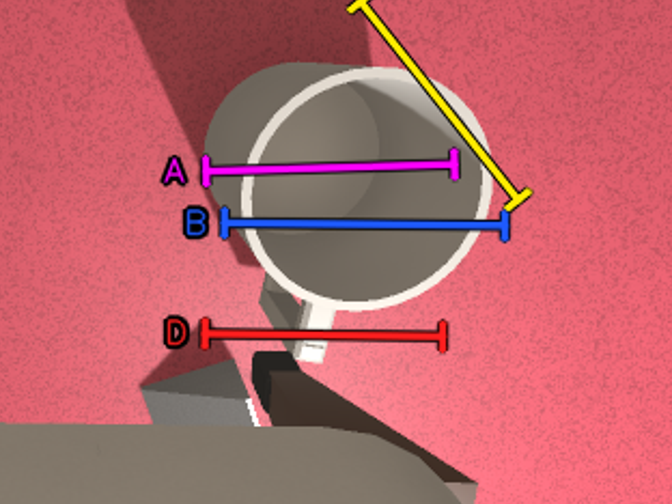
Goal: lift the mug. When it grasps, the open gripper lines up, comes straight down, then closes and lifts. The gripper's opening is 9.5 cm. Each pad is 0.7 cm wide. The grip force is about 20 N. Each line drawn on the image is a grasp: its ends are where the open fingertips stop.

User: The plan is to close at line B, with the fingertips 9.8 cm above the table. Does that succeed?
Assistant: No
